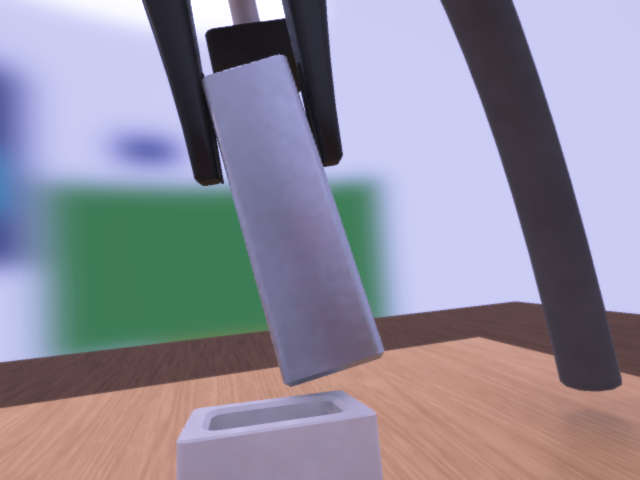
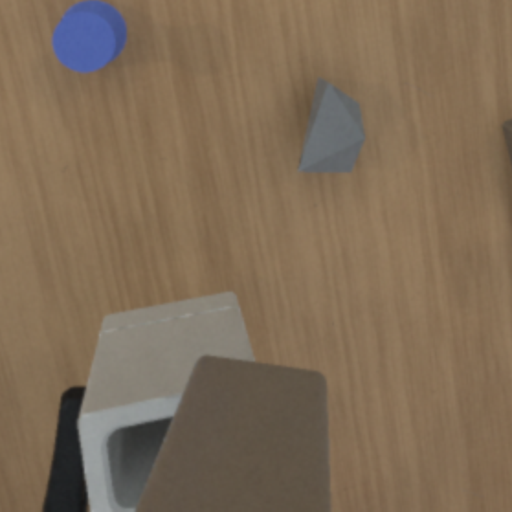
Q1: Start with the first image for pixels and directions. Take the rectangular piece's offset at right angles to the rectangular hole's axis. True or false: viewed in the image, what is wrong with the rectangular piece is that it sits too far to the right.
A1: True

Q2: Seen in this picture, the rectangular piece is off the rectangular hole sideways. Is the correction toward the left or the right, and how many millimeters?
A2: Toward the left, 13.9 mm

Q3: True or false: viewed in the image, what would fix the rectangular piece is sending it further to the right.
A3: False

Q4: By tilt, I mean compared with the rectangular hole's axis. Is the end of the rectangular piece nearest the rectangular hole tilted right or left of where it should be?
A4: right

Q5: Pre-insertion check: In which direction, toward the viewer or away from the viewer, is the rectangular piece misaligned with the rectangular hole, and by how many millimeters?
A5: Away from the viewer, 13.8 mm
